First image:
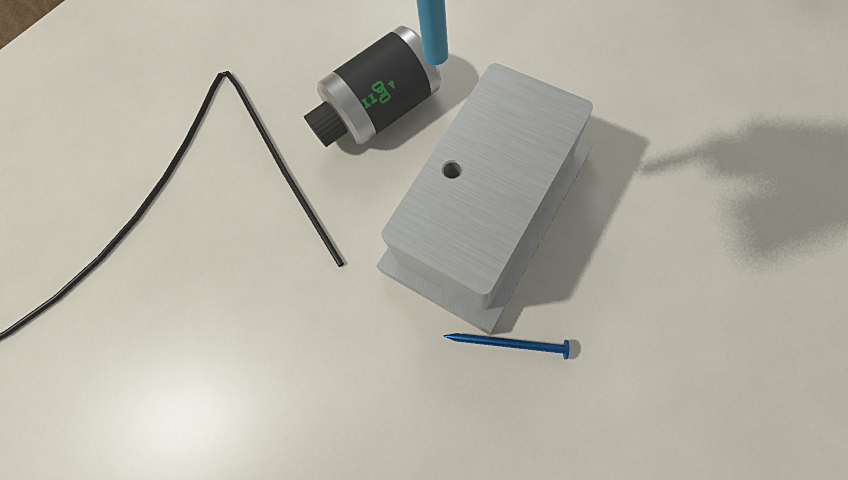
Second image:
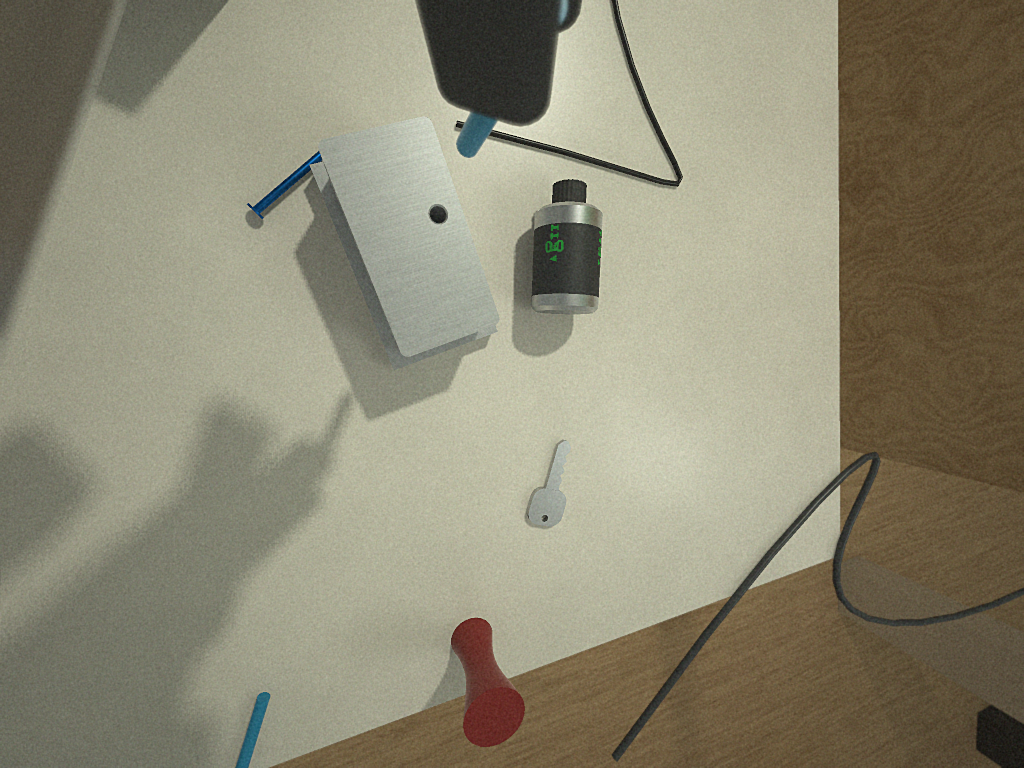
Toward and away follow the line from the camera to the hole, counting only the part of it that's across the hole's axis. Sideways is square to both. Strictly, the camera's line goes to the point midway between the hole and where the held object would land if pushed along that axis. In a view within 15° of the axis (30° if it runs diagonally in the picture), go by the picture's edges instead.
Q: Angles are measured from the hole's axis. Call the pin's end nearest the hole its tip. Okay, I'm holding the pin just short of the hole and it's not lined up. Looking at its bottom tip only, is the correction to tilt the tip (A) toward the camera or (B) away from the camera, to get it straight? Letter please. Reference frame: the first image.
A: B
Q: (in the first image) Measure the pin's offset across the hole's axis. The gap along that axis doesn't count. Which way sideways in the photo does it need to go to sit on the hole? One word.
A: right
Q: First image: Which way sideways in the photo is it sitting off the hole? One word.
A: left
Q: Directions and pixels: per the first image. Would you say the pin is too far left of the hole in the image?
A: Yes
